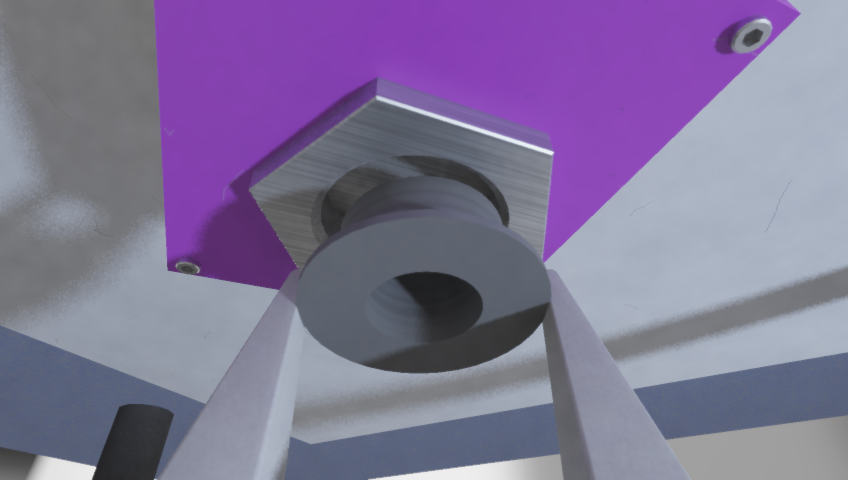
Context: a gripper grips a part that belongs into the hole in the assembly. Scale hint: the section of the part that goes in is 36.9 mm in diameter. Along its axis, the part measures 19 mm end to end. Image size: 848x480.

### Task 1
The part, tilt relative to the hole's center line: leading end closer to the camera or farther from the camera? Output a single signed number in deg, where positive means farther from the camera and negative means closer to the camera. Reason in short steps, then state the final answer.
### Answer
If it were straight, the part would be seen about 52° from end-on
It's seen about 45° from end-on
Its tail end leans 52 - 45 = 7° closer to the camera, so its leading end points farther from the camera
Answer: 7

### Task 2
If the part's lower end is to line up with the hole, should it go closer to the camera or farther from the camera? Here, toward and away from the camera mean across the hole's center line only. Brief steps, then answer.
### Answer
Leading end at (421, 240), hole at (410, 228)
Gap along the axis ≈ 2.7 mm
Pushed straight in, it lands at (421, 231)
Its miss has a component of 3.1 px farther from the camera
Scale that way ≈ 2.74 px/mm
Offset = 3.1 / 2.74 = 1.1 mm
Answer: closer

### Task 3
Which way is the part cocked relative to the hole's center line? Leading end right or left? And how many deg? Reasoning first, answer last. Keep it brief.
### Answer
Leading end at (421, 240)
10 mm back along its center line: (423, 274)
If it were straight, that would be at (423, 277)
The difference has a component of 0.1 px right
At about 4.68 px/mm, that's 0.1 / 4.68 = 0.0 mm
Its tail end leans asin(0.0 / 10) = 0° that way
Answer: 0°

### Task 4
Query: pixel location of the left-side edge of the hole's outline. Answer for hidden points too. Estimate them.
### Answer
(321, 230)

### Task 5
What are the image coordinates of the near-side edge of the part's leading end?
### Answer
(421, 176)

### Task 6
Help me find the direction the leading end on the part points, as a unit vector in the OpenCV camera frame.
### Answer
[-0.03, -0.71, 0.71]

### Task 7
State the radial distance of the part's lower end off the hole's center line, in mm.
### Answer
2.8 mm

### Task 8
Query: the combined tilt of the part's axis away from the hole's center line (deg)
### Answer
7°
